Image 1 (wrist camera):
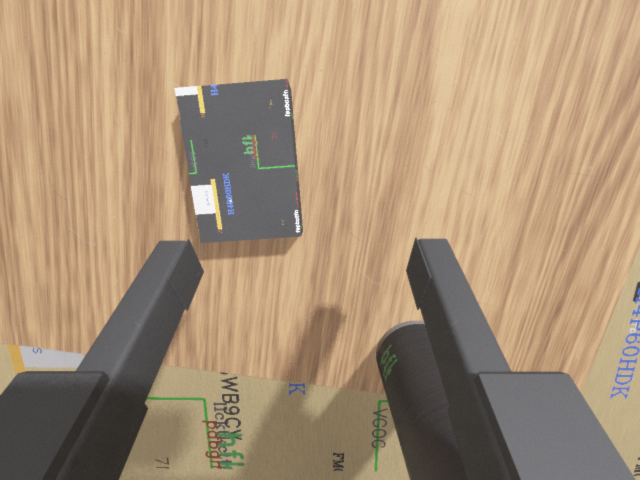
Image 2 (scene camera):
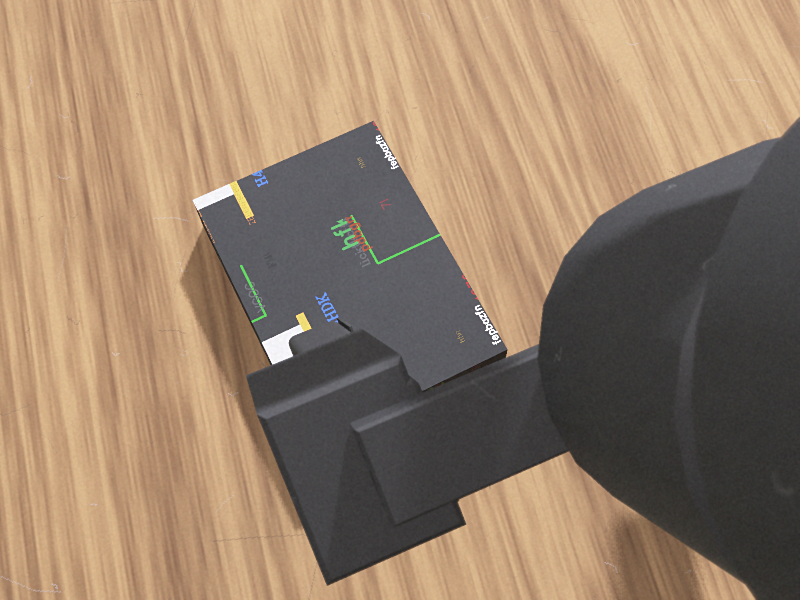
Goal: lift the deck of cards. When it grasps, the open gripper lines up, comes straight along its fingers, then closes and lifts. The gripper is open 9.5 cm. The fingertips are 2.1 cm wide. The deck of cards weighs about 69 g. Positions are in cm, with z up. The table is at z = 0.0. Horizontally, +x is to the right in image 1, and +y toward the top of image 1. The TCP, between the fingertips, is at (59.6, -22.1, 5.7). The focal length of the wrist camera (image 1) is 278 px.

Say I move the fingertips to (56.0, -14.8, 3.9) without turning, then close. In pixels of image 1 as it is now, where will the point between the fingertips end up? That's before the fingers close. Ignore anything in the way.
(224, 90)

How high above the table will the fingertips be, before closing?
3.9 cm

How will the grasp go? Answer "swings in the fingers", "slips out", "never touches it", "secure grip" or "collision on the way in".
never touches it

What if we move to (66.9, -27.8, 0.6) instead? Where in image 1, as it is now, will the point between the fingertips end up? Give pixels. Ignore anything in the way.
(418, 317)
